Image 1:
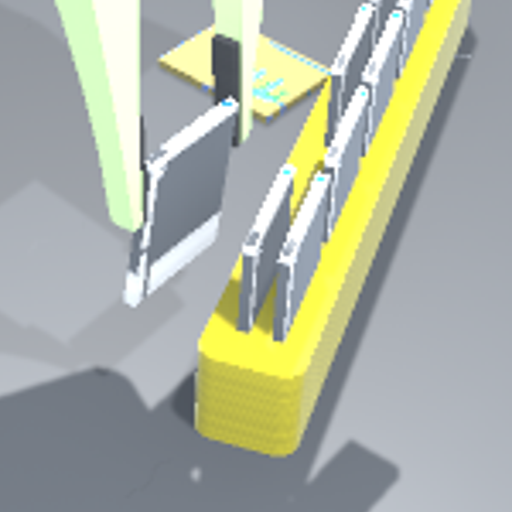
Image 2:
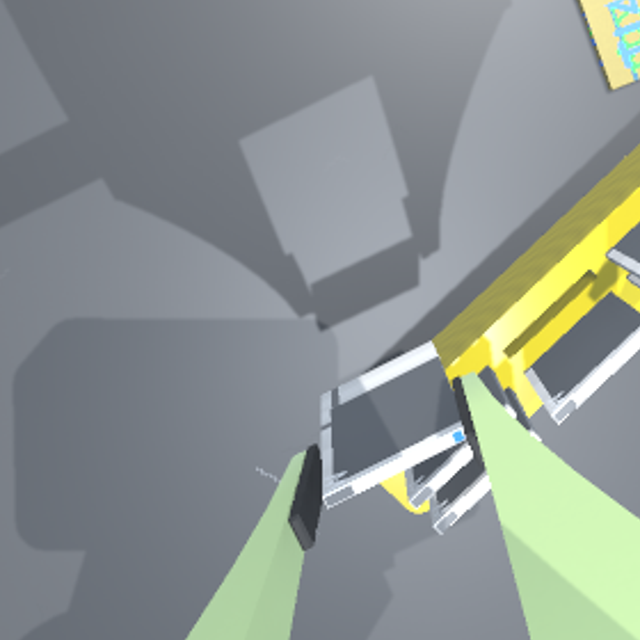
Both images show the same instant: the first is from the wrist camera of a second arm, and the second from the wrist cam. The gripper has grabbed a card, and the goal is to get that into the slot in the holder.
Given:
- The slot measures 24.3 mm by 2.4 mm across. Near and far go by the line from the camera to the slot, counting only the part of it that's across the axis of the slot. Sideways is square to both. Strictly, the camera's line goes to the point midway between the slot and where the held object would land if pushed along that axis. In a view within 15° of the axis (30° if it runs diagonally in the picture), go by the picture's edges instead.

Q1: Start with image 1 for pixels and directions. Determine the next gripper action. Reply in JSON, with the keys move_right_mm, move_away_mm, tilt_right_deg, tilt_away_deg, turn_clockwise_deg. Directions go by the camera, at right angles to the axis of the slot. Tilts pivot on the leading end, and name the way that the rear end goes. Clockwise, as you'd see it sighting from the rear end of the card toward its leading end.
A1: {"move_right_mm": 23.9, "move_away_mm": 26.9, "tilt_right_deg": -5, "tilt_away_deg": 1, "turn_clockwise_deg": -18}
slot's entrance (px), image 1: [306, 196]
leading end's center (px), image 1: [170, 270]
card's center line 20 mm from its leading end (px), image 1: [183, 184]
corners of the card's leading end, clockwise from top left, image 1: [124, 301], [205, 235], [215, 241], [133, 307]
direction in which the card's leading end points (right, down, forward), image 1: [-0.13, 0.78, 0.61]
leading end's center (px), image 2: [378, 372]
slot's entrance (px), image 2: [549, 313]
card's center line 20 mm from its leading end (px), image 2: [389, 425]
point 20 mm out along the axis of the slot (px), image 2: [582, 349]
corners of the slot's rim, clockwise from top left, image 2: [501, 351], [590, 268], [598, 276], [509, 359]
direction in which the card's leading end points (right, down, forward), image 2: [-0.10, -0.13, 0.99]
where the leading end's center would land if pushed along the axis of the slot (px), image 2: [378, 367]
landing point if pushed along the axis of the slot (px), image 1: [170, 280]
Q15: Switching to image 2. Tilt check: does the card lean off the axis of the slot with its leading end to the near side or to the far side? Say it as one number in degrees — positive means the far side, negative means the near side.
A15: -4.4
